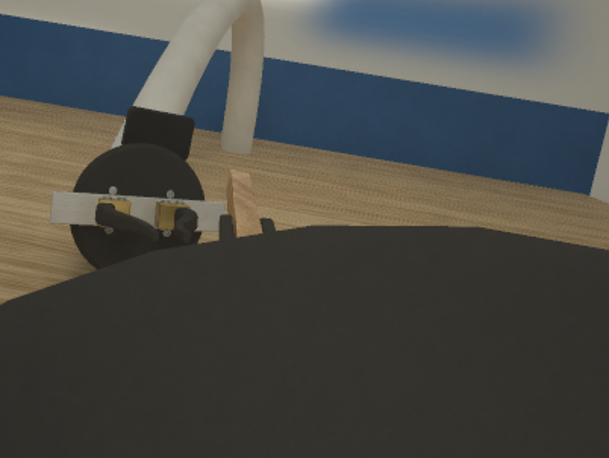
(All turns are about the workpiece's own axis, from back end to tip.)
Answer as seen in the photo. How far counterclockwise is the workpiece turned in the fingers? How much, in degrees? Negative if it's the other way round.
-9.4
